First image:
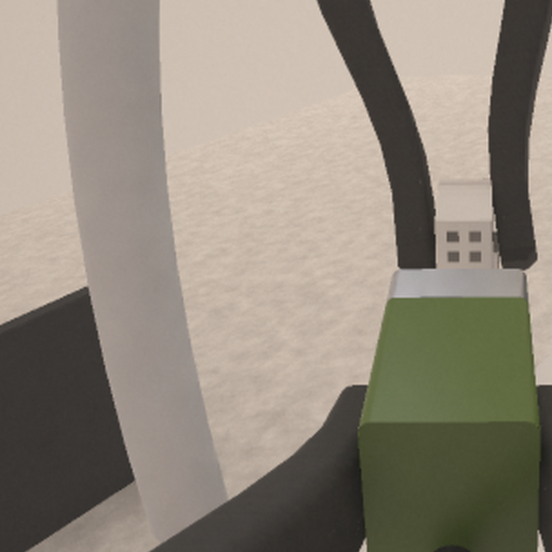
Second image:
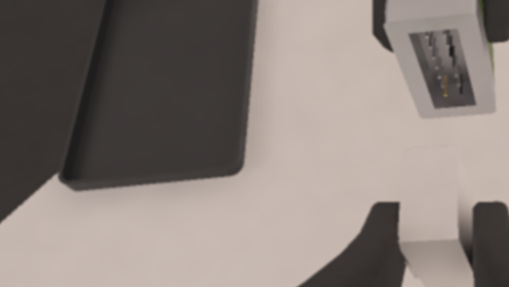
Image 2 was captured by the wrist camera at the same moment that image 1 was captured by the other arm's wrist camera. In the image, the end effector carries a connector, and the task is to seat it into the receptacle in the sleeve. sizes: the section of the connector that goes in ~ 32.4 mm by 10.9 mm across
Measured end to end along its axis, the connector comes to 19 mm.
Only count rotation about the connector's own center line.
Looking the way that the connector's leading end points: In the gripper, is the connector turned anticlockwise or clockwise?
Anticlockwise
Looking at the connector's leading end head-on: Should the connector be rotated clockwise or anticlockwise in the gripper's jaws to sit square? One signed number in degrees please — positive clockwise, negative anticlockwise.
-8
